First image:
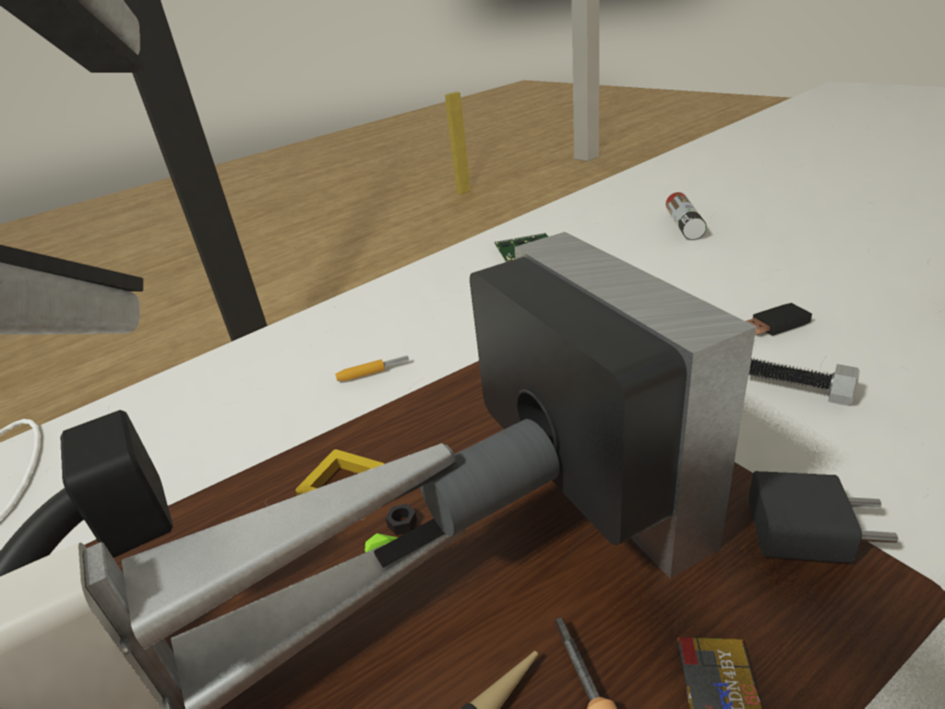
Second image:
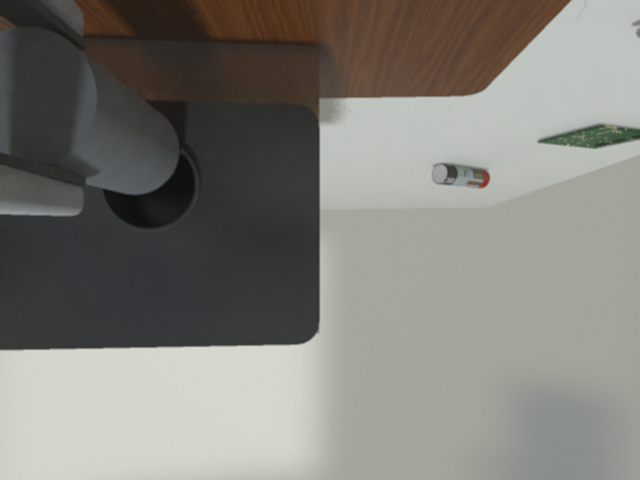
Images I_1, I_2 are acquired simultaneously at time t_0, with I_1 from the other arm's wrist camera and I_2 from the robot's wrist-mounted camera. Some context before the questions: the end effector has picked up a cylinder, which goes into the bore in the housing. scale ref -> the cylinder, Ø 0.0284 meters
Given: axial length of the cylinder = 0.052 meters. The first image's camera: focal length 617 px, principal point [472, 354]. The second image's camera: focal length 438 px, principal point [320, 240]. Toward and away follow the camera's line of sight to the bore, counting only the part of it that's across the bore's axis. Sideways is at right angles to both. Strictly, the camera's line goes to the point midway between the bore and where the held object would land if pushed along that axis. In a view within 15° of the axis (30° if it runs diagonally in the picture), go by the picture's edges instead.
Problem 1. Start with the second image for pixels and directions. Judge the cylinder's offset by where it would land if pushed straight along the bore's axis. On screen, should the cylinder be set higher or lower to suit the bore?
lower
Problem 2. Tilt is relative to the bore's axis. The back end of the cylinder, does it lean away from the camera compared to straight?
Yes
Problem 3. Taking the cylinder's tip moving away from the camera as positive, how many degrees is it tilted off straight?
-4°
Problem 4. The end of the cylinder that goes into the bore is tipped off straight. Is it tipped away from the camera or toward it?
toward
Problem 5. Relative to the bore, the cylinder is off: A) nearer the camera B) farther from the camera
B
